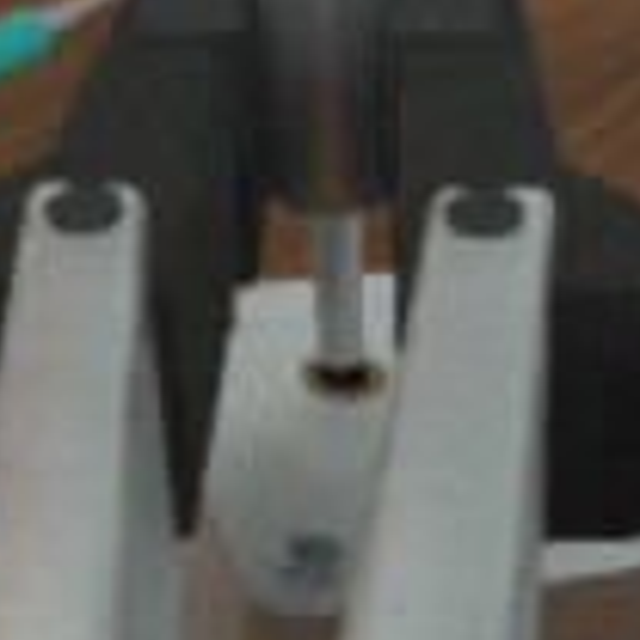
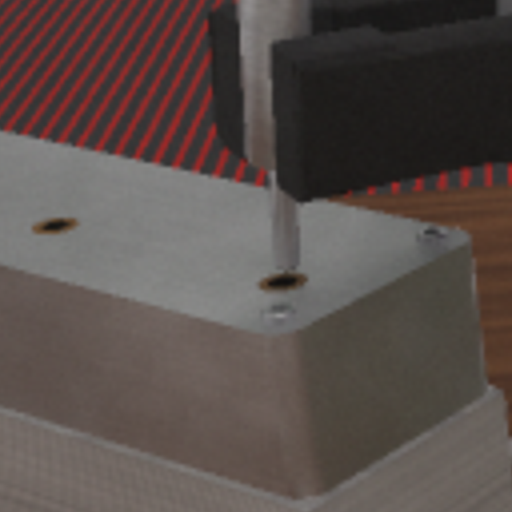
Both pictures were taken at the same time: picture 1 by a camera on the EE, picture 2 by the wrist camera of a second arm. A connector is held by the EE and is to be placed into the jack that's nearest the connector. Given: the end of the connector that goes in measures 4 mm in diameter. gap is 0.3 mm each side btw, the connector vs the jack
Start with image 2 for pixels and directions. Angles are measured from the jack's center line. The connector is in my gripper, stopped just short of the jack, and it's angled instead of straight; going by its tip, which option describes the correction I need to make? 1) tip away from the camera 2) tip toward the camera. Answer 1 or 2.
2
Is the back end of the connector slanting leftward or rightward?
It slants rightward.
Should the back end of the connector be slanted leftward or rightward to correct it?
It should be slanted leftward.
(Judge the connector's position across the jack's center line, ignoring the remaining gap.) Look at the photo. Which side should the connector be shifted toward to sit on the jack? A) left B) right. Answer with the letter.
A
